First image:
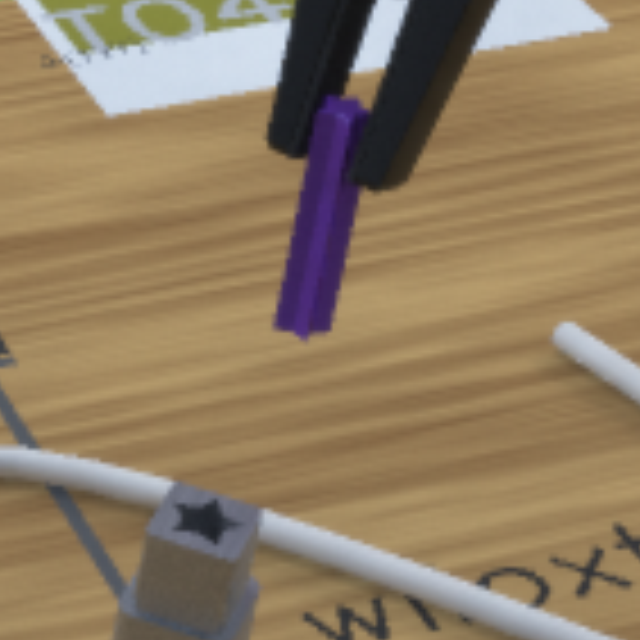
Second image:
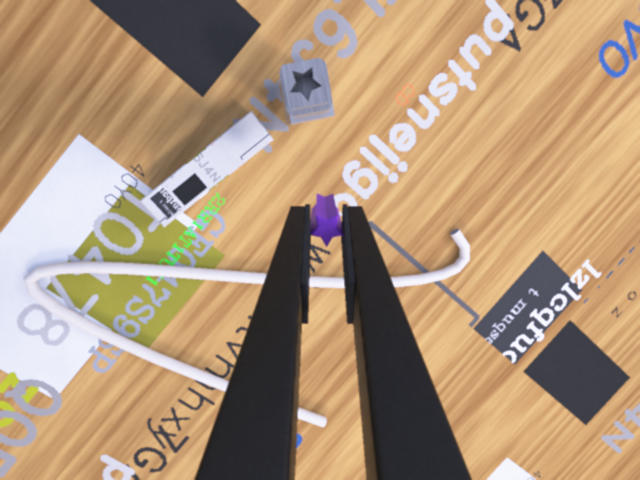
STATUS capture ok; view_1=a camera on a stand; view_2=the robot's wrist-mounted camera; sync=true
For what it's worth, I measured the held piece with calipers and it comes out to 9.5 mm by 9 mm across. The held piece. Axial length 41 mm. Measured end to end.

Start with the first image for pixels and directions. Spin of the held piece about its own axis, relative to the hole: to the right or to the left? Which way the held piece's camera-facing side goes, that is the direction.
left

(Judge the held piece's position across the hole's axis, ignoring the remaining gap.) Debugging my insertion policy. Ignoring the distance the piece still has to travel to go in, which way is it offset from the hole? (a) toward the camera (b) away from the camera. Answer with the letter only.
b

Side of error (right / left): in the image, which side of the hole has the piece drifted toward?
Right

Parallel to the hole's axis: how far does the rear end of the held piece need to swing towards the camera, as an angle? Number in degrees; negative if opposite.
0
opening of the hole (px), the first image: (204, 520)
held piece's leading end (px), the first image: (299, 326)
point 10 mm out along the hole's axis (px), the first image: (215, 467)
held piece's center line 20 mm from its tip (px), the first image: (321, 222)
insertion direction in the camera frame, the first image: [-0.15, 0.85, 0.51]
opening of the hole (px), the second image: (304, 83)
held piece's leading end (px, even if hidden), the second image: (324, 204)
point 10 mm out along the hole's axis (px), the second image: (303, 80)
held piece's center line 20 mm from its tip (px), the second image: (325, 214)
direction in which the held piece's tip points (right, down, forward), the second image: [0.00, -0.25, 0.97]
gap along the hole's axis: 0.0110 m
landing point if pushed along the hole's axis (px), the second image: (324, 199)
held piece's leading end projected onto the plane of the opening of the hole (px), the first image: (288, 382)
